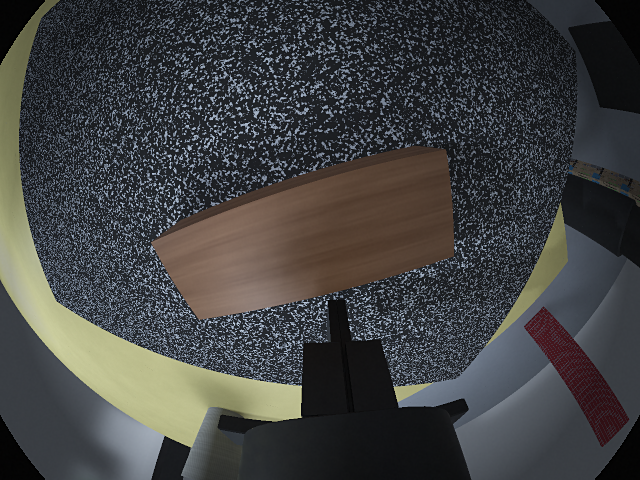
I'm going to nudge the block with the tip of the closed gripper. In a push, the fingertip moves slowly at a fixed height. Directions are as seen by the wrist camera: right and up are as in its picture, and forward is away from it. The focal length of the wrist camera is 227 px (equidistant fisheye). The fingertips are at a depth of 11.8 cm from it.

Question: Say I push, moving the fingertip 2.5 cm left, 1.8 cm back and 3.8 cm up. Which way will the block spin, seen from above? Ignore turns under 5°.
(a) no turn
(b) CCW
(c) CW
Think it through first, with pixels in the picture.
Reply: The push goes from [335, 316] to [282, 247].
In the picture, it goes mostly up.
The center of mass is at [300, 235].
The push's line passes left of the center of mass.
Pushing up, left of the center of mass, turns it clockwise.
Answer: c

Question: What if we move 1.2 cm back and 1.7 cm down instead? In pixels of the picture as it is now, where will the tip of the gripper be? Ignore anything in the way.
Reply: [336, 353]

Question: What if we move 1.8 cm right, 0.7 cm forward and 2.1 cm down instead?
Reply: [363, 343]
